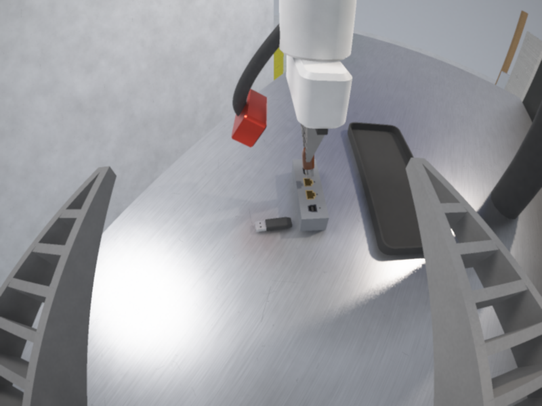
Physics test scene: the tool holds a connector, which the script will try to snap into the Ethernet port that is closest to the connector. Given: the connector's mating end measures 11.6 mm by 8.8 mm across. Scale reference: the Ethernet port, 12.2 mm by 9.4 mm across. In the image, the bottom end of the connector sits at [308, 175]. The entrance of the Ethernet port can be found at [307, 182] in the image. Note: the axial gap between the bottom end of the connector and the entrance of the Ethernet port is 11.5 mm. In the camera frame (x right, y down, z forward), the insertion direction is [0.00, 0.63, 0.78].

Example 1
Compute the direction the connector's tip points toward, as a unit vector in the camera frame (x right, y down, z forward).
[0.11, 0.67, 0.74]
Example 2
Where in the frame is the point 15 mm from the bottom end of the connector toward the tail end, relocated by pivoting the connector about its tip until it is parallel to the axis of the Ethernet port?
[309, 166]
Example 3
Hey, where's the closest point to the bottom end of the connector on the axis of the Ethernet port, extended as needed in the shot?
[308, 175]
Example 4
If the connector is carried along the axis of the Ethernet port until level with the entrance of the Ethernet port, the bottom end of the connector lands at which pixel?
[307, 182]
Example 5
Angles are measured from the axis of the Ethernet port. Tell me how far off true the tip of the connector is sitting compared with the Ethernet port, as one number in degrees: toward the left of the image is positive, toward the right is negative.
-7°
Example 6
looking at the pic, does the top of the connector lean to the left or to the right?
left
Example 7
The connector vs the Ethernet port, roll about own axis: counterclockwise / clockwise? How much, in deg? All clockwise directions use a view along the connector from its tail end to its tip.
Hard to tell from this view: somewhere between 14° clockwise and 20° counterclockwise. I'd look again from closer, or from another side.
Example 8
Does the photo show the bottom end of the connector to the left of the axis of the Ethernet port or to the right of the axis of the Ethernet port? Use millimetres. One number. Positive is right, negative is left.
0
